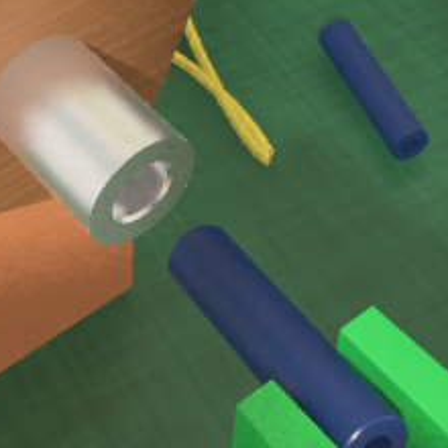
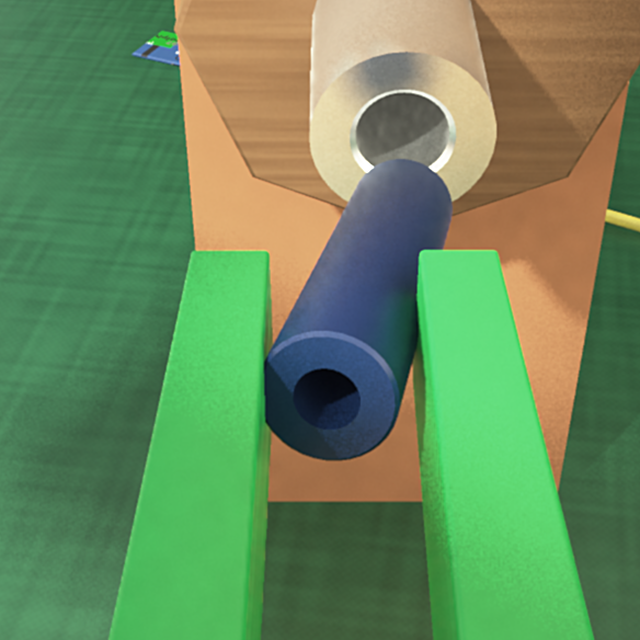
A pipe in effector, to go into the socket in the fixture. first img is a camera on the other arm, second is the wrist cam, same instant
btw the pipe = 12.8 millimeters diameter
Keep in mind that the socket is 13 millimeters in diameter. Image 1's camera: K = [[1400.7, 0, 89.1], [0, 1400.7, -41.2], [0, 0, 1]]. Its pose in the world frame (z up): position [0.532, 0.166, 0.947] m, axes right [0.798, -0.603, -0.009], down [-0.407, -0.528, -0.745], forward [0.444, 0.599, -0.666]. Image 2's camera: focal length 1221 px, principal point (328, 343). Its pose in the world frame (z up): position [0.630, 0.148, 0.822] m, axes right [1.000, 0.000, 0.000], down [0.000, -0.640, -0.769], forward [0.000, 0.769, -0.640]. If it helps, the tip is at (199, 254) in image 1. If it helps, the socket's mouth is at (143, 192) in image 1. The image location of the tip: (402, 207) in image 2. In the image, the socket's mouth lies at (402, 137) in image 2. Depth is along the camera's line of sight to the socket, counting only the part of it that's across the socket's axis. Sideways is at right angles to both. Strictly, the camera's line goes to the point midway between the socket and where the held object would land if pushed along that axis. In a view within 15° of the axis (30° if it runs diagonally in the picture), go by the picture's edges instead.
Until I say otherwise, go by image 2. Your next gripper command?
Tilt the pipe's tail end 8 degrees to the right and 16 degrees further from the camera, pivoting on its tip. Move the pipe 1 mm to the right. Then guide it straight in.
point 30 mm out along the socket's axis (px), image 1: (248, 298)
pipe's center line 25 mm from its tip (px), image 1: (272, 337)
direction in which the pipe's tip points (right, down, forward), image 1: [-0.43, -0.38, 0.82]
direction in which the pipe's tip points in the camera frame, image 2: [0.18, -0.41, 0.89]
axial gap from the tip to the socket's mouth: 17 mm
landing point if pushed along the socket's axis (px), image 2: (396, 137)
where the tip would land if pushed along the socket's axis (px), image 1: (139, 194)
